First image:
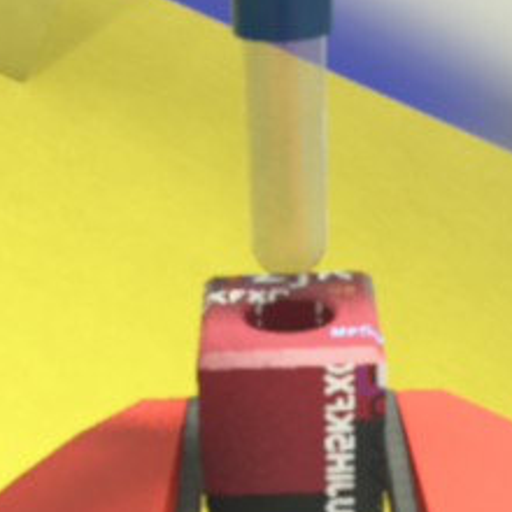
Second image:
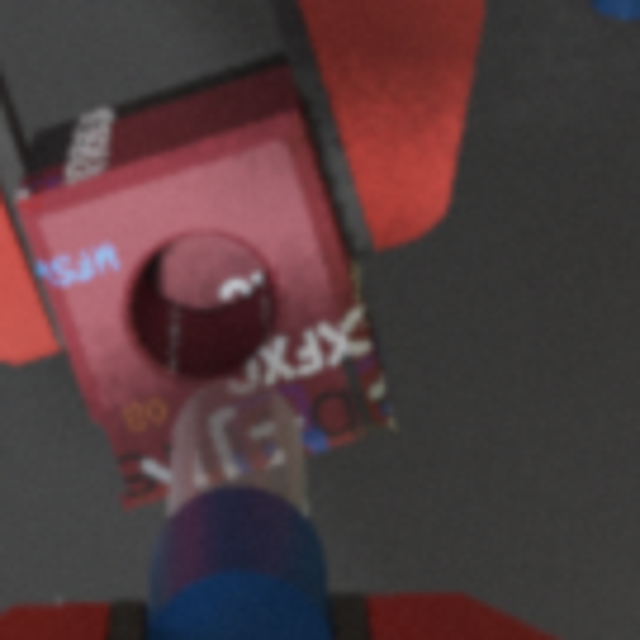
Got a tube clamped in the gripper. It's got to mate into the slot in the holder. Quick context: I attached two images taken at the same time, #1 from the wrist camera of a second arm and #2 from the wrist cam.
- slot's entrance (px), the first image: x=289, y=312
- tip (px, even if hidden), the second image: x=237, y=422
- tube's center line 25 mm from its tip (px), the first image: x=282, y=47
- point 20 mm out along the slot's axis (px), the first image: x=283, y=129
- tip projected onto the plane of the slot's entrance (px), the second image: x=237, y=417
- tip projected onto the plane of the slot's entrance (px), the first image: x=289, y=284
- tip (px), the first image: x=289, y=274
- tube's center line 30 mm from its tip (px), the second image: x=238, y=588
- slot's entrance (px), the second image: x=202, y=309
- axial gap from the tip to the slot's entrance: 1.2 mm

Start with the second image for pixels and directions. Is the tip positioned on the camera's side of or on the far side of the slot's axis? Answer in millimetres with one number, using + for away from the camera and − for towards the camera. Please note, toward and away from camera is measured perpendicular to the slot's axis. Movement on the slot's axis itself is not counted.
7.6

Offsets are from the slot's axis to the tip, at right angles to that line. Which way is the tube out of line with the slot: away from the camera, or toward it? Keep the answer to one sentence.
It is out of line away from the camera.
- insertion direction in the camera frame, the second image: [0.03, -0.42, 0.91]
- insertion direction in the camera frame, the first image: [0.04, 0.85, 0.53]
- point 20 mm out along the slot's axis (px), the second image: x=201, y=403
